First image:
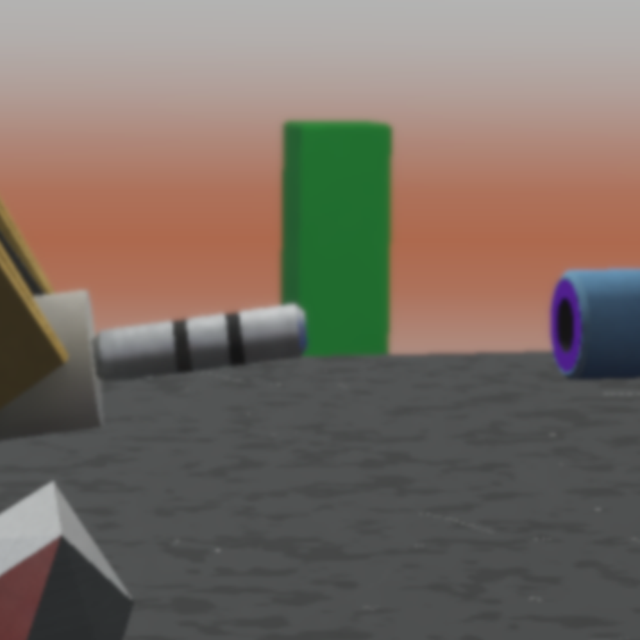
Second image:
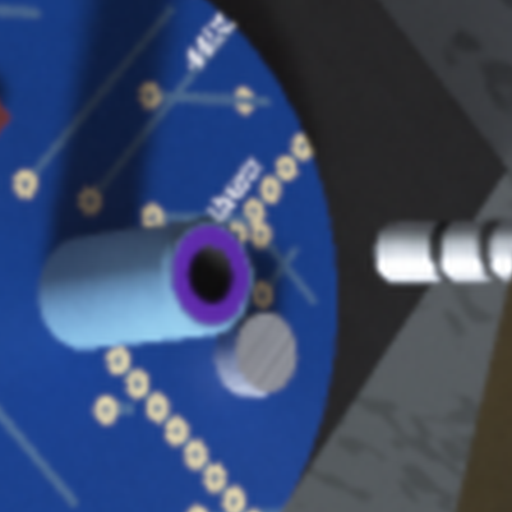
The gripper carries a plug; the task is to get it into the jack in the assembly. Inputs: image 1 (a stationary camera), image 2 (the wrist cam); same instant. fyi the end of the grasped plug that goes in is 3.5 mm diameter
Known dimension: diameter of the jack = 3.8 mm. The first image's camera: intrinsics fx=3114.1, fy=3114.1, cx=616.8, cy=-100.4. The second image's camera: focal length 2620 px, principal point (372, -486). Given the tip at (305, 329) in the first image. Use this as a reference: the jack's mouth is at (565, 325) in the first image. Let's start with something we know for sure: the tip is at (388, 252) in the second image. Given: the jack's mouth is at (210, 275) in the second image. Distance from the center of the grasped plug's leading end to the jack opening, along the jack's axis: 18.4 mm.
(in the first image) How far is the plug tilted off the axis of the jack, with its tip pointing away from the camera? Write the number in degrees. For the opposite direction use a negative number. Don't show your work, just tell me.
-13.7

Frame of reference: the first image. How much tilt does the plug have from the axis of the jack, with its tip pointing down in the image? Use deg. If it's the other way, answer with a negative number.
-6.2

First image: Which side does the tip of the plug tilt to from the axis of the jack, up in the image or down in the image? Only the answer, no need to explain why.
up
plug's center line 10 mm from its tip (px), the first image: (155, 349)
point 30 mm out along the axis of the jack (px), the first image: (133, 336)
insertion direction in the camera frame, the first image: [0.94, 0.02, 0.35]
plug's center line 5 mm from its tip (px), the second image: (455, 250)
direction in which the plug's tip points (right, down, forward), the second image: [-0.81, 0.17, 0.55]
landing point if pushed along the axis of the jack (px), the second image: (209, 276)
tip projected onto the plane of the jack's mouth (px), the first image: (566, 323)

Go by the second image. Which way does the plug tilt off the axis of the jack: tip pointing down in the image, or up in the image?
up

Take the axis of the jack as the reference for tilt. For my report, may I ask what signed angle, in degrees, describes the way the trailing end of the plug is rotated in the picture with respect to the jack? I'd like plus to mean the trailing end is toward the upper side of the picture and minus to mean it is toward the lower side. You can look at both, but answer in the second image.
-5.2°
